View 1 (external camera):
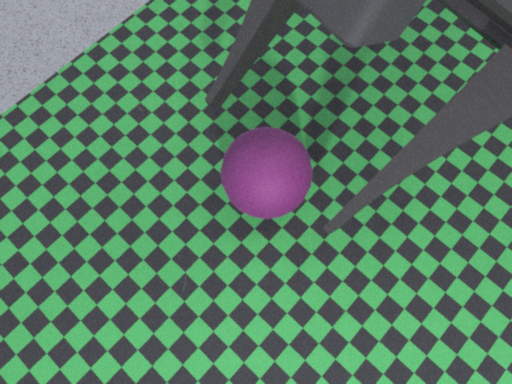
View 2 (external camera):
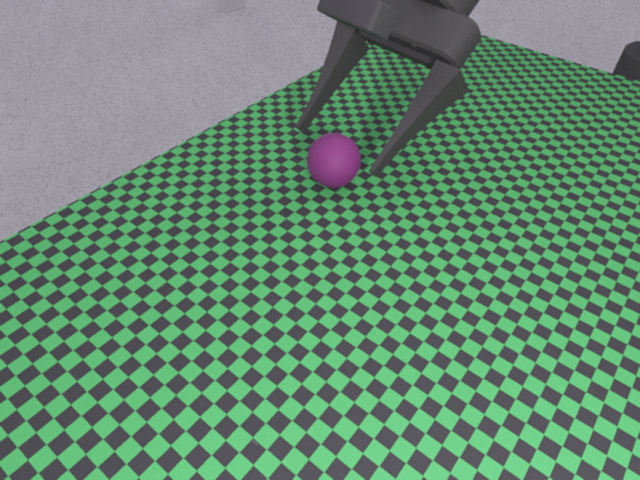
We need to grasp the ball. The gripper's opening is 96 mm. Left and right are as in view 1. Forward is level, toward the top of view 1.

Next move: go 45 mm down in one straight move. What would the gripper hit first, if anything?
The table
